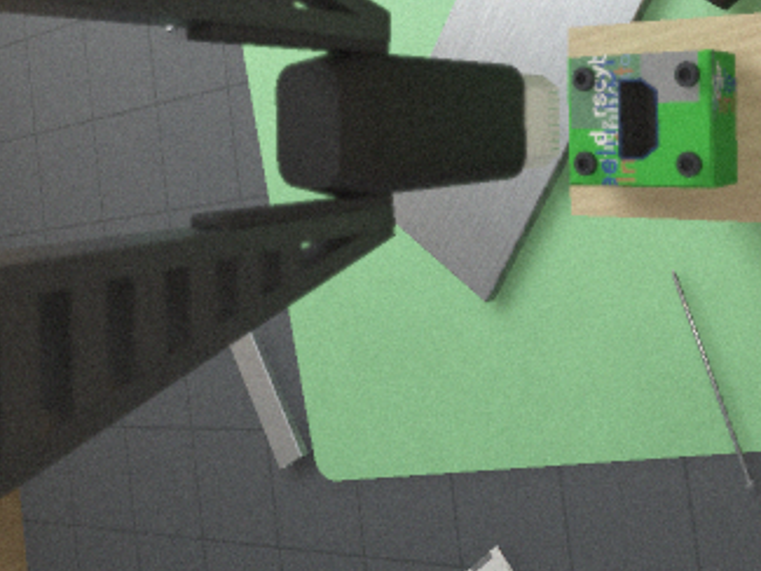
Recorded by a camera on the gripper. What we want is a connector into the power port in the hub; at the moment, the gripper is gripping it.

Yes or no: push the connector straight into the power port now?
Yes. It's lined up and straight, so guide it straight in.
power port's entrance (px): (638, 119)
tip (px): (540, 121)
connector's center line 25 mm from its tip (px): (451, 122)
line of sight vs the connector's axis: 34.6°
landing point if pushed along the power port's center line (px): (638, 119)
